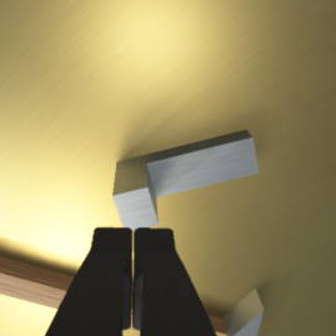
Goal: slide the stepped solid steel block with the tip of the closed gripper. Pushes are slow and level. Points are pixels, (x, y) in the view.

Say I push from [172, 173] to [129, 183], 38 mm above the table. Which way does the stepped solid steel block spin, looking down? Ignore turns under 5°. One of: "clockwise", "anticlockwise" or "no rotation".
anticlockwise
